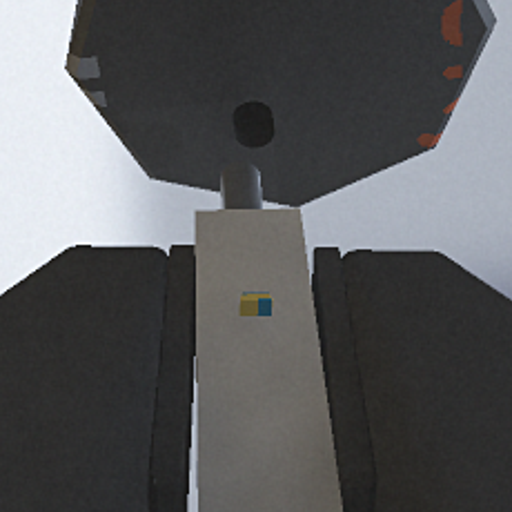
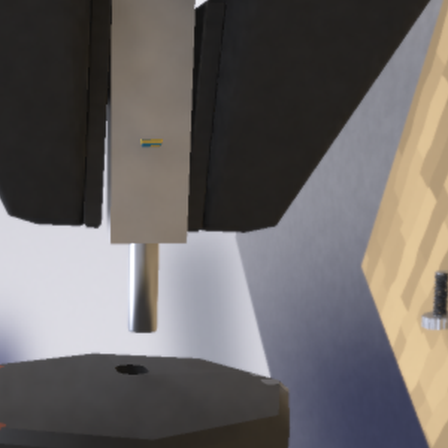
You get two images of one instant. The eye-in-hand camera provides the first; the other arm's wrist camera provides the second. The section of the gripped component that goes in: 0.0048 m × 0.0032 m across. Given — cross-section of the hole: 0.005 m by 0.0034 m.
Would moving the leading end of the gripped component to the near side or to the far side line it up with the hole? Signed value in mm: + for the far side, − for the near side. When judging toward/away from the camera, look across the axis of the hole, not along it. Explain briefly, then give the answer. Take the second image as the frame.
The second image: tip at [142, 329], hole at [131, 369]
The first image: tip at [240, 182], hole at [253, 125]
Let g be the gap along the axis, d the offset away from the second image's camera, and s the offset to the right in the second image
s ≈ 1.1 mm
In the second image it looks 4.4 mm out along the axis: 0.98 g + 0.22 d = 4.4
In the first image it looks 4.5 mm out along the axis: 0.63 g + 0.77 d - 0.13 s = 4.5
Solving: g = 3.8 mm, d = 2.9 mm
Answer: -2.9
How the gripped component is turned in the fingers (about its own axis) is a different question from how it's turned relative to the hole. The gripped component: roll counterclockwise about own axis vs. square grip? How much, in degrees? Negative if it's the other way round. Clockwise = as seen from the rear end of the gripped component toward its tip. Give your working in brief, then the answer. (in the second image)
Across its tip, its midline runs from [127, 329] to [156, 329]
Square in the fingers, that would run from [127, 329] to [156, 329]
So it's rolled about 0°
Answer: 0
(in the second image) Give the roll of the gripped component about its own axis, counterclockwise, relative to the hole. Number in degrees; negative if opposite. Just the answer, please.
-7
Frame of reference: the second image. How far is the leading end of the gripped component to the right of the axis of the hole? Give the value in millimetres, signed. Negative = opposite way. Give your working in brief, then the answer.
Tip at [142, 329], hole at [131, 369]
Gap along the axis ≈ 3.9 mm
Pushed straight in, it lands at [141, 363]
Its miss has a component of 9.7 px right
Scale that way ≈ 9.04 px/mm
Offset = 9.7 / 9.04 = 1.1 mm
Answer: 1.1
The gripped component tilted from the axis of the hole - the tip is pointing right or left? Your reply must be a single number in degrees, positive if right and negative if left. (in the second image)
0
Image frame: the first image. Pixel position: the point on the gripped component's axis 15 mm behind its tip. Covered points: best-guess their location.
[250, 330]
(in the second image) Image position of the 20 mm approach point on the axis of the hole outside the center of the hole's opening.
[134, 174]
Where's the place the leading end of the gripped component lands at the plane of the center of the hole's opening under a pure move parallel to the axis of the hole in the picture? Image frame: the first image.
[237, 151]
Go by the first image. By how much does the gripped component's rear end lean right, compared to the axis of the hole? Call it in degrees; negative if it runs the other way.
0
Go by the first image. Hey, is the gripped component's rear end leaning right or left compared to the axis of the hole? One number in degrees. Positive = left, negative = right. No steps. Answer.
0
